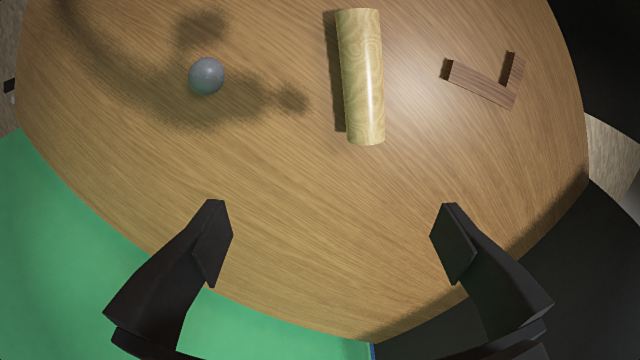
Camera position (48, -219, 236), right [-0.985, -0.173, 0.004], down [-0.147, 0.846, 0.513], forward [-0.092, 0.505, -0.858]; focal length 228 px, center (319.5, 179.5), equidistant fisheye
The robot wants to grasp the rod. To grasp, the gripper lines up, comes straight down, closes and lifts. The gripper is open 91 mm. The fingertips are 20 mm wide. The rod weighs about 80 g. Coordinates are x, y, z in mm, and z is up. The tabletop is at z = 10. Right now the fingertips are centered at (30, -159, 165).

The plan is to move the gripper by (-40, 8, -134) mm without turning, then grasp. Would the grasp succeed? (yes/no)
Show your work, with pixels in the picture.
Open fingertips: (318, 138) and (408, 142)
Their height above the table: 22 mm
Way in: clear.
The fingers overlap it by 16 mm from their tips.
Width at the pads: 37 mm
Once gripped, the pads press on it about 15° from head-on.
Weight: about 80 g
Center of mass: (362, 76), 57 mm horizontally from the middle of where it's gripped
The pads can hold that.
Answer: yes
